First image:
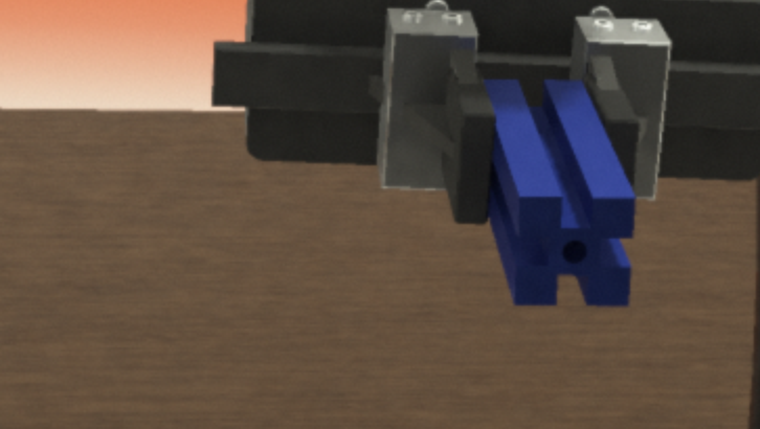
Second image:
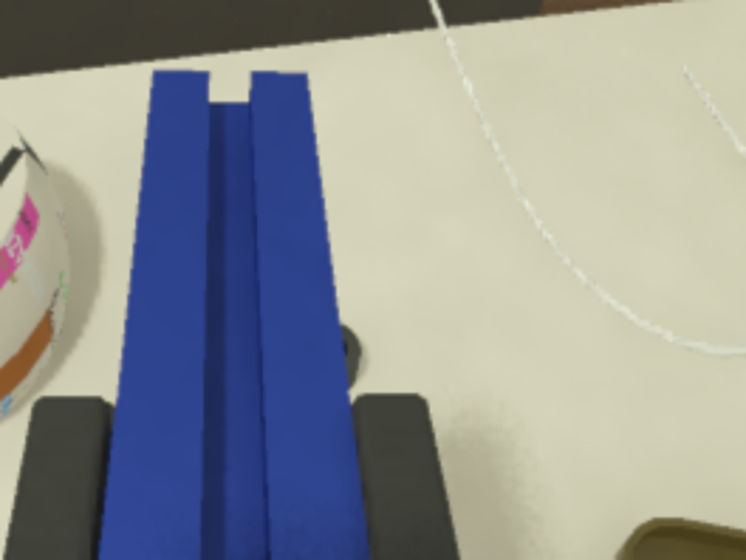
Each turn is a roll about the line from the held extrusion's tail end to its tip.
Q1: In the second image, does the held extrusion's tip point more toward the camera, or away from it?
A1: away

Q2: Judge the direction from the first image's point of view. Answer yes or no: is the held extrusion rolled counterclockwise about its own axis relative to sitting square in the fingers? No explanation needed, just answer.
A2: yes

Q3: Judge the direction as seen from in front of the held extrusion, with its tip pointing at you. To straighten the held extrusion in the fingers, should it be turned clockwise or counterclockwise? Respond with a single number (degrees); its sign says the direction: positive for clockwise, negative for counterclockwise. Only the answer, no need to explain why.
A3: 1.9
